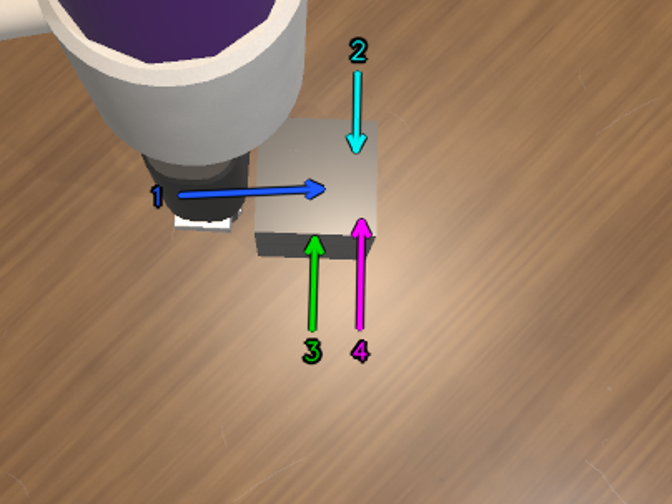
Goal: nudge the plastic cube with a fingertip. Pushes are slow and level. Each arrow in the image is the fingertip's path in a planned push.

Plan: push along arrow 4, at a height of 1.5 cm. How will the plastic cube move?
It slides, and turns counterclockwise by about 35° (seen from above).
